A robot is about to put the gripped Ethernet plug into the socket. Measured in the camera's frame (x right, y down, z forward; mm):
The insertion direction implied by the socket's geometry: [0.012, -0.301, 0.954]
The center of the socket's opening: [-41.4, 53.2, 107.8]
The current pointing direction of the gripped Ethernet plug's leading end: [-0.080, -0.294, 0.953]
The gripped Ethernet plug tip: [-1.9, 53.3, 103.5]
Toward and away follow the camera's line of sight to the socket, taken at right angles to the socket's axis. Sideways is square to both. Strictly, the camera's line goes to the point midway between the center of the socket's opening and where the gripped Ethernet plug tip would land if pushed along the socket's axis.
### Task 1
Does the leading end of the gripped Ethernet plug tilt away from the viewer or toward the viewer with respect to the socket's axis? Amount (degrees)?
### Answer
Away, 2°

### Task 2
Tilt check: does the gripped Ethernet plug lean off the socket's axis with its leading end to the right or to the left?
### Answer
Left

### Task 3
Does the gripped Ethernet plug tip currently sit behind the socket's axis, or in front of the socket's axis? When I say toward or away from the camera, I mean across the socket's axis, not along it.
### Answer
In front

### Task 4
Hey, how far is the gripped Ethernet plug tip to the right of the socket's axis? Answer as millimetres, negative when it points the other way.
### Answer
38
